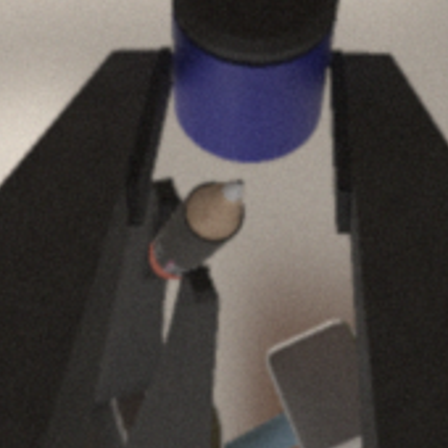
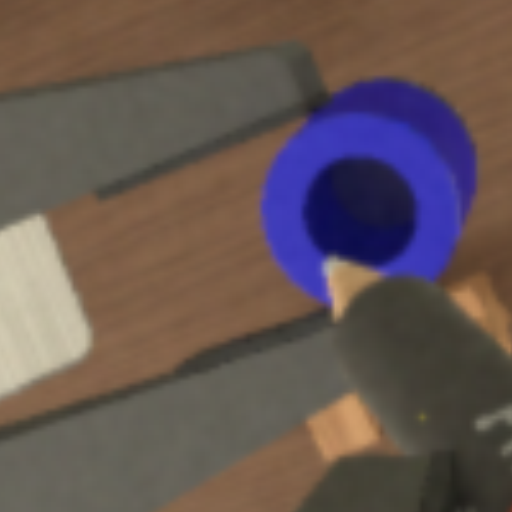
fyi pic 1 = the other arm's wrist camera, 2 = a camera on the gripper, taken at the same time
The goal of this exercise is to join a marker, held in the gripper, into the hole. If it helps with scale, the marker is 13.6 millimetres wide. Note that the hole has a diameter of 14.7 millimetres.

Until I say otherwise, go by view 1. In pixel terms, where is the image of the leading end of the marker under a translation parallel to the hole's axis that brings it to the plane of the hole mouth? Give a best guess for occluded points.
(246, 102)
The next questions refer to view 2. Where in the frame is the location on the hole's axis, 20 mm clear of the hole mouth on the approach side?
(337, 250)
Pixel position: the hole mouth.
(360, 213)
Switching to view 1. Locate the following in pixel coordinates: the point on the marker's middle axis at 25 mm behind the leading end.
(218, 207)
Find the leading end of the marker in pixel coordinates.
(240, 182)
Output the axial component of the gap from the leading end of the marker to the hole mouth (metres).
0.0256
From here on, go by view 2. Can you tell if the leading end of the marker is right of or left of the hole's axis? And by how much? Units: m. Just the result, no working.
0.0000 m
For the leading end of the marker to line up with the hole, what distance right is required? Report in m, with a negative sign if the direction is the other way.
0.0000
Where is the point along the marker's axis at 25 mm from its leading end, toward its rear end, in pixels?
(385, 324)
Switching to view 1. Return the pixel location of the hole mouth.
(247, 102)
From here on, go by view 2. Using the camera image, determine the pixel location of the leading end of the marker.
(330, 263)
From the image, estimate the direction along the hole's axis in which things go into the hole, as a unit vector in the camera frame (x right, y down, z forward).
[0.11, -0.37, 0.92]
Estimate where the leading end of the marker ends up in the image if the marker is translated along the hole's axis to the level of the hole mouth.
(360, 215)
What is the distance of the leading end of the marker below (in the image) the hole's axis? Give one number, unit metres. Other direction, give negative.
0.0002
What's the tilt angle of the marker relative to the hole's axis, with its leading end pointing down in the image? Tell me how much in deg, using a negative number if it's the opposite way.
-1
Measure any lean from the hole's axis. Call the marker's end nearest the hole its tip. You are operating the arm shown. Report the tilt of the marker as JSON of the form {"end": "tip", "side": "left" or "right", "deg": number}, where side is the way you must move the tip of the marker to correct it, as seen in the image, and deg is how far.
{"end": "tip", "side": "right", "deg": 22}
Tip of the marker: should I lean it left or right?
Right.
